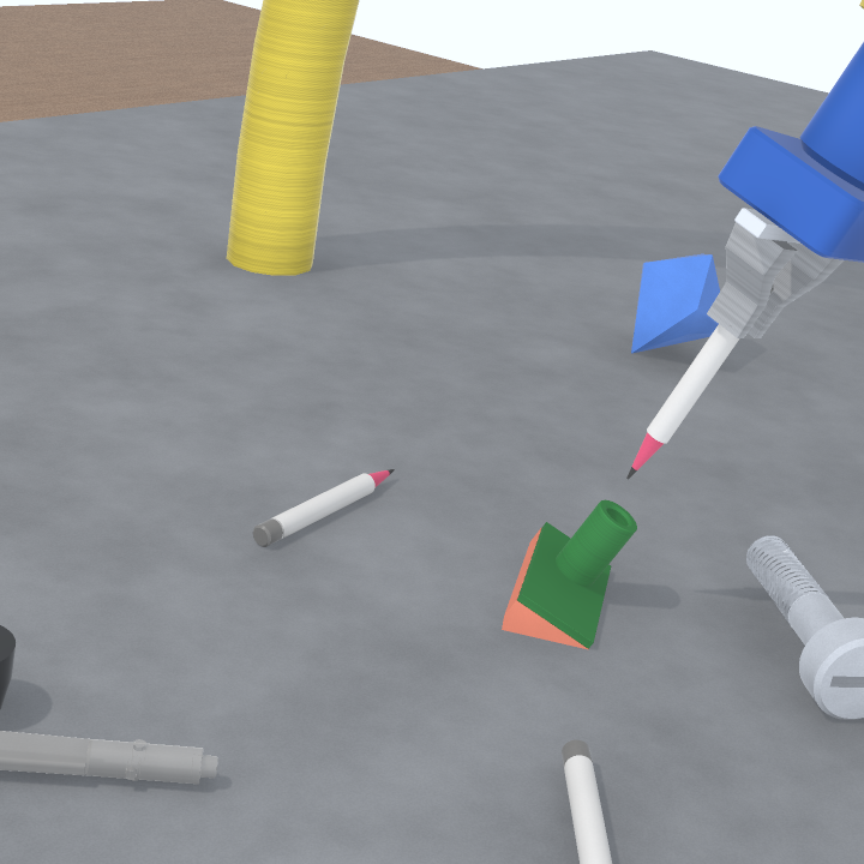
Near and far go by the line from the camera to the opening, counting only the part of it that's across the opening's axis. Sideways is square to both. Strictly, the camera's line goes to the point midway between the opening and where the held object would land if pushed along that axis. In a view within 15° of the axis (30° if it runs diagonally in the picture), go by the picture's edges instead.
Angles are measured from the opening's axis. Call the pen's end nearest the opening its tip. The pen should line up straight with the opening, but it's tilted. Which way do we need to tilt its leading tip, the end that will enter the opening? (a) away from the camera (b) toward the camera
a

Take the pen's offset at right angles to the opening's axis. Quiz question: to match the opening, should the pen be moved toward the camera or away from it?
Toward it

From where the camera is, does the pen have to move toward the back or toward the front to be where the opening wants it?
front

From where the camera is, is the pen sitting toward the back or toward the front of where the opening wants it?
back

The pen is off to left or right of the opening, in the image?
Left

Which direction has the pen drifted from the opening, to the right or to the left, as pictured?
It has drifted to the left.

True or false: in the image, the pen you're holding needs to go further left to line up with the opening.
False

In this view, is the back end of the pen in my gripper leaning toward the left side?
Yes

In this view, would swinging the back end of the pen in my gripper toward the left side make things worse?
Yes
